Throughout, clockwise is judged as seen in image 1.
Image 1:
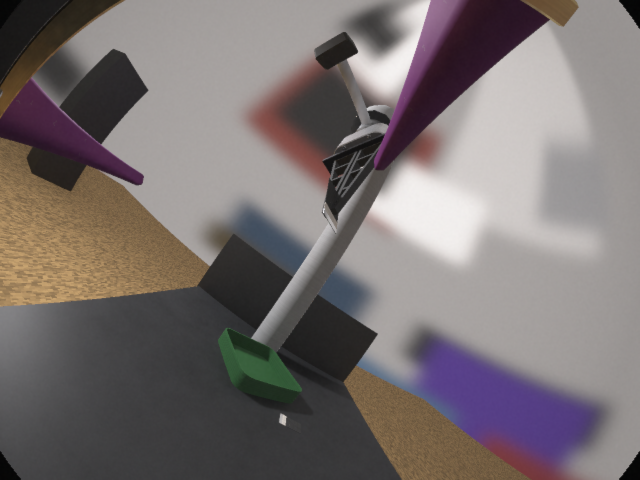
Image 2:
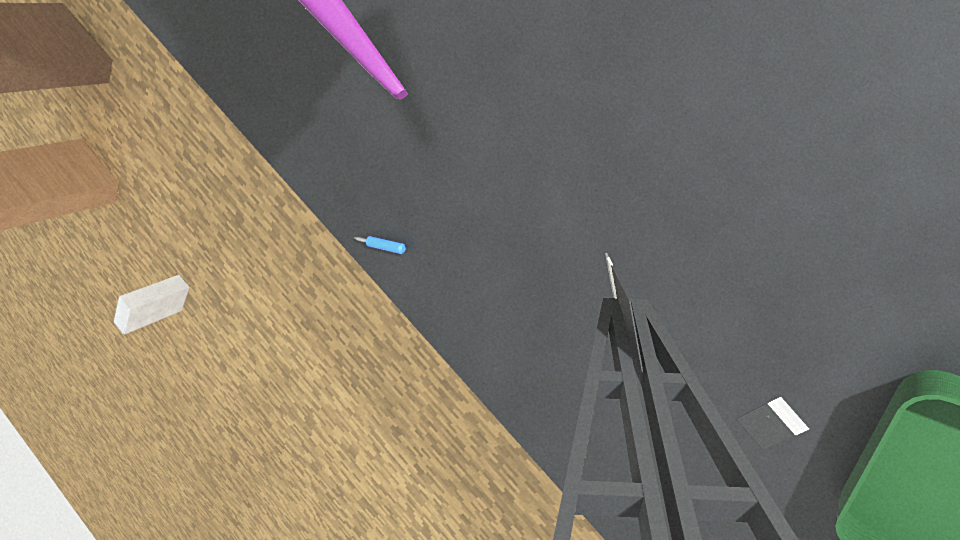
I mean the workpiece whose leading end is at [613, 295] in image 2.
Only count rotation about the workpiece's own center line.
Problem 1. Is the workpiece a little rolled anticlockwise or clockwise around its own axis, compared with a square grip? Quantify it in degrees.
Clockwise, 14.6°
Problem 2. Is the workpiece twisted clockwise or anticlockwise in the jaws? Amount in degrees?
Clockwise, 14.6°
